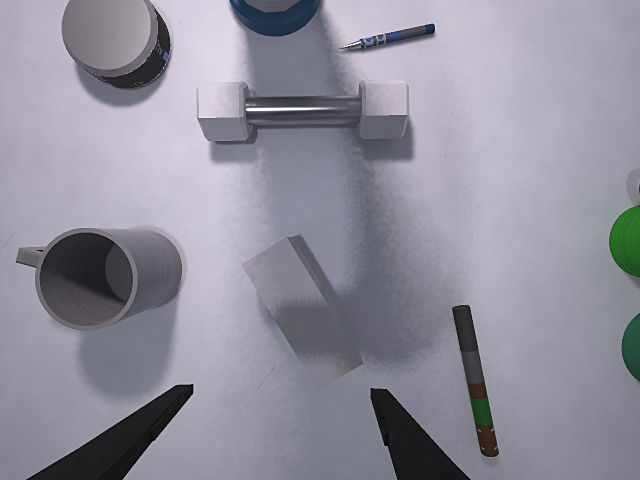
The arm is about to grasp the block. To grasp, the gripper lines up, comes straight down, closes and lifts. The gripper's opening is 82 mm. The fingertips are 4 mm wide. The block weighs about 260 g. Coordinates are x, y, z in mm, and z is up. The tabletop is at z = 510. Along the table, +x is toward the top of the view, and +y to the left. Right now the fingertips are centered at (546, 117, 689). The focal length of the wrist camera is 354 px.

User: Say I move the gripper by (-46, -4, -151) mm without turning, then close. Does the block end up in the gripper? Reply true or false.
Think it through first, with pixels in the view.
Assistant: Open fingertips: (260, 366) and (352, 368)
Their height above the table: 28 mm
Way in: clear.
The fingers overlap it by 28 mm from their tips.
They meet a corner or a slope.
That's too steep for friction to hold.
Answer: false
